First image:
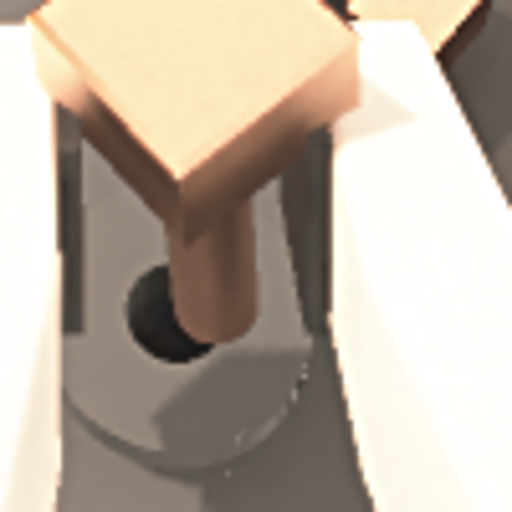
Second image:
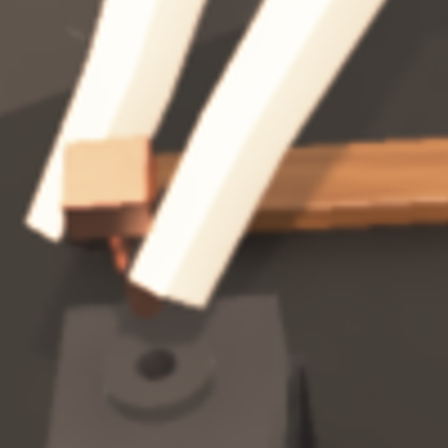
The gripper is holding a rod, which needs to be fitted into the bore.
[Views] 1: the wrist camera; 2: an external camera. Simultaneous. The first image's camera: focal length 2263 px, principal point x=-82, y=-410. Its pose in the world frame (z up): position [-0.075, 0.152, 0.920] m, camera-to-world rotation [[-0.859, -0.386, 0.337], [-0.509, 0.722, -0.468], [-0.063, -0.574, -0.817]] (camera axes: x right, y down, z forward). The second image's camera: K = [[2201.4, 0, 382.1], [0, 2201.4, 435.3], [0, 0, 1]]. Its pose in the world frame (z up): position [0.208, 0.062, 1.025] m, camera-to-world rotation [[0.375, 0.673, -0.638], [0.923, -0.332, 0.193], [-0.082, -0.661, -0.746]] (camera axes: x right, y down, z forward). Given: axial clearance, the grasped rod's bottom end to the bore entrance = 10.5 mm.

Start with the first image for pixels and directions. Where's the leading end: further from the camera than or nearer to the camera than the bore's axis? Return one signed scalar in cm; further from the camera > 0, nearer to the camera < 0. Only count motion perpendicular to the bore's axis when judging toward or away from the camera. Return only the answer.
-0.24

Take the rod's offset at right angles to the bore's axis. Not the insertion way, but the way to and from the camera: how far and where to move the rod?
2.4 mm farther from the camera

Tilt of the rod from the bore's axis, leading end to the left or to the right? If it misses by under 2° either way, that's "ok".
right
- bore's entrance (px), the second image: x=156, y=364
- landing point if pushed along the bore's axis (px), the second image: x=157, y=349
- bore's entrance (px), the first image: x=175, y=312
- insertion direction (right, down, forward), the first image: [0.06, 0.57, 0.82]
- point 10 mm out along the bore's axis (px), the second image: x=147, y=323
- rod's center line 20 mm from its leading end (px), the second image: x=124, y=233
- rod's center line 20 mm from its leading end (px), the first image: x=203, y=162
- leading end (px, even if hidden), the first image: x=216, y=306

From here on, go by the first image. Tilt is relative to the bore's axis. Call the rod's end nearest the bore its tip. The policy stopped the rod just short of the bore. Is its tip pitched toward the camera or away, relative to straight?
Its tip is pitched toward the camera.

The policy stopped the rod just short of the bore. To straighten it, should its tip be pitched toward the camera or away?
Its tip should be pitched away from the camera.
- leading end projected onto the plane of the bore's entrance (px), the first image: x=209, y=352
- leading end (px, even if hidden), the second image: x=148, y=306
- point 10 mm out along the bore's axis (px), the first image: x=180, y=267
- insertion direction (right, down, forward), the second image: [0.08, 0.66, 0.75]
